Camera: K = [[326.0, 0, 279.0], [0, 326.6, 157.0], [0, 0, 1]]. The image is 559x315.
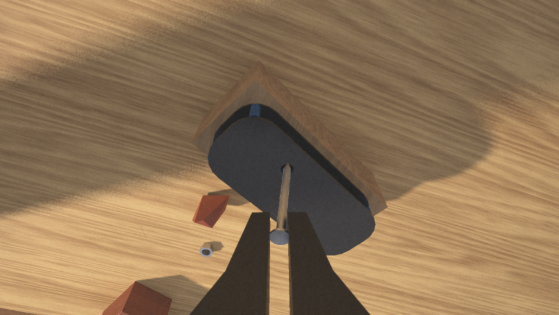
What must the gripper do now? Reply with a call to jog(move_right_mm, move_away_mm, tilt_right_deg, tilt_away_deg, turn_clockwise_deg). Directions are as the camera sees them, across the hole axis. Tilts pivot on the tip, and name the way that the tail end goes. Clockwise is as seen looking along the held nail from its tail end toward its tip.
jog(-0.5, 8.8, 5, -3, 0)

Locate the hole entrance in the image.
(287, 169)

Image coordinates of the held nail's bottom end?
(287, 163)

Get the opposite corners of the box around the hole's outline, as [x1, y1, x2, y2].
[281, 164, 293, 174]

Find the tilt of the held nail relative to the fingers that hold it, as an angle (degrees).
6°

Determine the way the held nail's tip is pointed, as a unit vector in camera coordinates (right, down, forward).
[0.08, -0.57, 0.82]

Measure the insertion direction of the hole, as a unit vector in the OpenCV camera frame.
[0.00, -0.53, 0.85]

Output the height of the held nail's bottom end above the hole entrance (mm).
7.9 mm

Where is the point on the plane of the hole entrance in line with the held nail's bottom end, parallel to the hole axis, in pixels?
(287, 153)
